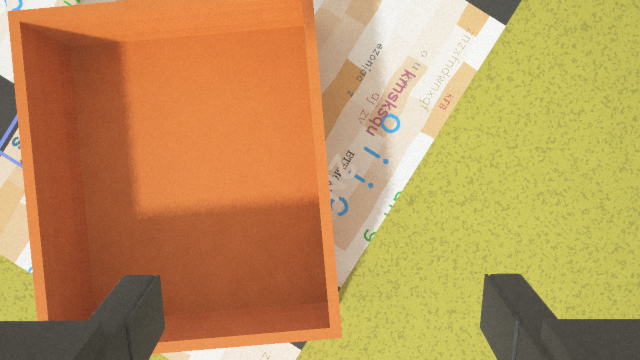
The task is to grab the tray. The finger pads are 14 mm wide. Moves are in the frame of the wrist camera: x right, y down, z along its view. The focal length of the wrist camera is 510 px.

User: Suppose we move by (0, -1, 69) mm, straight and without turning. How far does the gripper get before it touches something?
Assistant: All the way

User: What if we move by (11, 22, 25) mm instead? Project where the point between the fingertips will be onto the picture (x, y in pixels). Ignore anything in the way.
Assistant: (359, 358)

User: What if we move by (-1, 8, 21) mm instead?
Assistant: (319, 313)

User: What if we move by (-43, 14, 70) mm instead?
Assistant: (206, 292)

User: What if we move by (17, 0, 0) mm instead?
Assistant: (394, 301)
